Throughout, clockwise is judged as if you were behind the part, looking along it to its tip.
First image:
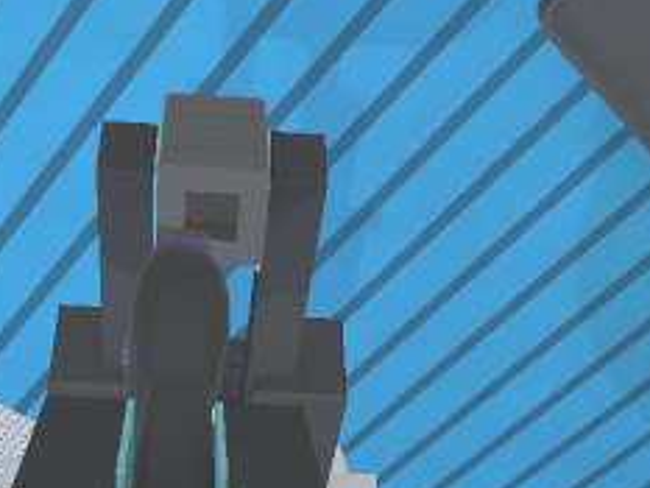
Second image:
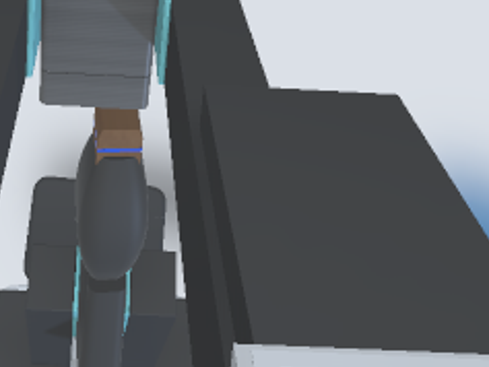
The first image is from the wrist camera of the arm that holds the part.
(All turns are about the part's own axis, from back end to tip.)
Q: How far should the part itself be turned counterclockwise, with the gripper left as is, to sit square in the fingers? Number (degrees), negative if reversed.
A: 6
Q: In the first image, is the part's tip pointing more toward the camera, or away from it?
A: Away
